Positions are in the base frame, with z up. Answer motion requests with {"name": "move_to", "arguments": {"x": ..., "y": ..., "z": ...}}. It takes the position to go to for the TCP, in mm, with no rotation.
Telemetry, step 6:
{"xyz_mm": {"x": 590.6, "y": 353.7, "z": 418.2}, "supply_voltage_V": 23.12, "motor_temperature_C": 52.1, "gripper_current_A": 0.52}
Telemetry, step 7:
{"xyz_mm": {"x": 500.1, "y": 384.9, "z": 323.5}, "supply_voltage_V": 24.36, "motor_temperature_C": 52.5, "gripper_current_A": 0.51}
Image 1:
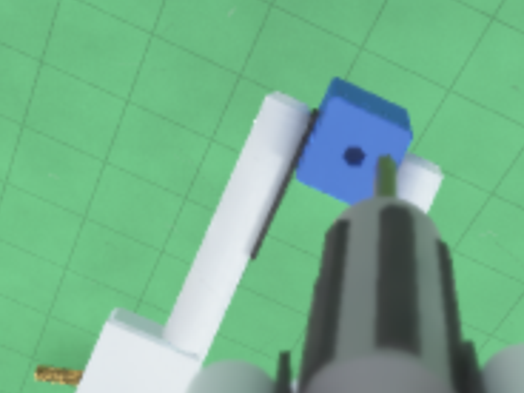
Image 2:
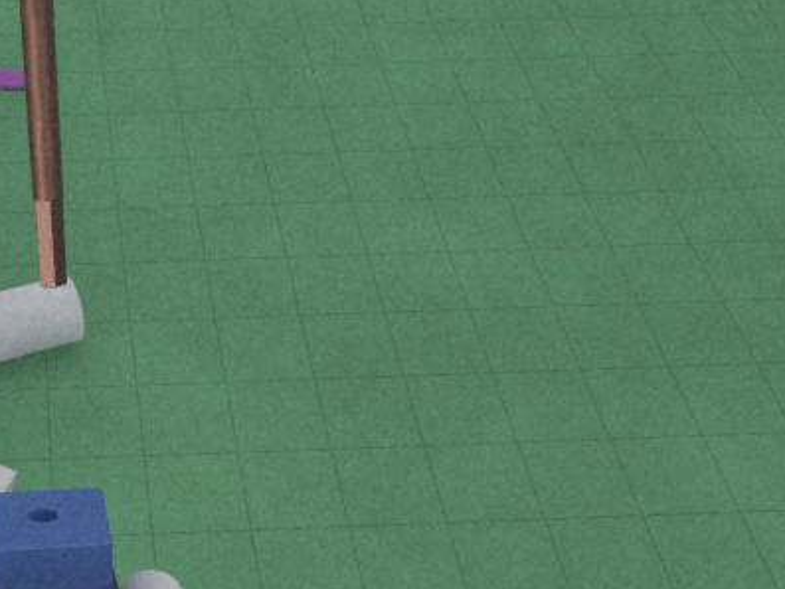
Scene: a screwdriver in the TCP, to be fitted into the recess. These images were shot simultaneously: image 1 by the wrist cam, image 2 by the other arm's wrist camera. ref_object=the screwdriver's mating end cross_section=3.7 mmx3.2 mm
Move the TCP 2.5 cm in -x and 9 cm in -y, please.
{"name": "move_to", "arguments": {"x": 475.1, "y": 294.9, "z": 323.5}}

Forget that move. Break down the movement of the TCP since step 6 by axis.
{"x": -90.5, "y": 31.2, "z": -94.7}
